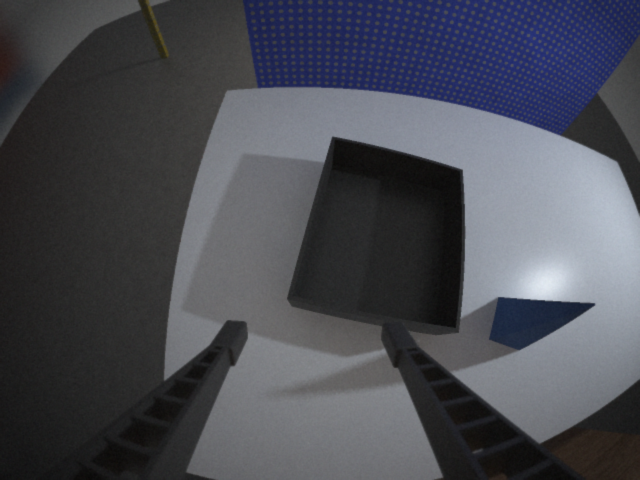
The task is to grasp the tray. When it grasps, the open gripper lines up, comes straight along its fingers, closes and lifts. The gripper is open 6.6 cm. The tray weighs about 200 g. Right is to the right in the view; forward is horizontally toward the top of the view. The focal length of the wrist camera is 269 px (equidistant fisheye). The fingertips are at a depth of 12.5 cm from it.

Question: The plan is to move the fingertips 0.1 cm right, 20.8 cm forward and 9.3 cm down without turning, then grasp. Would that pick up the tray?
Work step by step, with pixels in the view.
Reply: Open fingertips: (287, 137) and (345, 138)
Their height above the table: 5.5 cm
Way in: clear.
Between the pads: nothing. They close 0.2 cm short of it.
Answer: No.

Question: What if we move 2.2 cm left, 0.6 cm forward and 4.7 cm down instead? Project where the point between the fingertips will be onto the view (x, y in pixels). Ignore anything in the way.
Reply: (281, 325)

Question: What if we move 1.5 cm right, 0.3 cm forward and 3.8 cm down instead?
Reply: (338, 330)

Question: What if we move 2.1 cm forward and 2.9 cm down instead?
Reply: (314, 300)

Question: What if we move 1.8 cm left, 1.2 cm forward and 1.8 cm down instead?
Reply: (283, 311)
